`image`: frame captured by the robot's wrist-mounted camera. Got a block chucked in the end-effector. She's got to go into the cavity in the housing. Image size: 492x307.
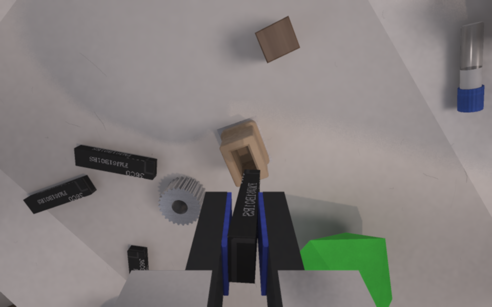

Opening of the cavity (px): (244, 162)
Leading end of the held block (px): (252, 183)
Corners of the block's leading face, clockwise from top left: (244, 169), (260, 169), (259, 197), (244, 197)
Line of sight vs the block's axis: 20°
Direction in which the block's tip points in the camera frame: [0.08, -0.23, 0.97]
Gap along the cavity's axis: 31 mm
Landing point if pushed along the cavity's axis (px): (252, 160)
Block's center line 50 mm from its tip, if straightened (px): (252, 255)
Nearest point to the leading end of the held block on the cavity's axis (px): (242, 186)
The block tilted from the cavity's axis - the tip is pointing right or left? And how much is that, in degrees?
Right, 3°
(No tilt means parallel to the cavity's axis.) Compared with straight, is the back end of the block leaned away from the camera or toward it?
Toward the camera
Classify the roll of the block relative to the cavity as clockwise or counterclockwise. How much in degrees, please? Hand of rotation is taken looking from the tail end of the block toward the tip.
Clockwise, 21°
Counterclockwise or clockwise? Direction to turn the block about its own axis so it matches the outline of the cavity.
Counterclockwise
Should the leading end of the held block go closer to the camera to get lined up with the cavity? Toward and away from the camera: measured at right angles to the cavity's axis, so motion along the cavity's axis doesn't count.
No
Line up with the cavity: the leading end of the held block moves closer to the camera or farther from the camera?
Farther
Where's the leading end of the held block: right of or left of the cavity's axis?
Right
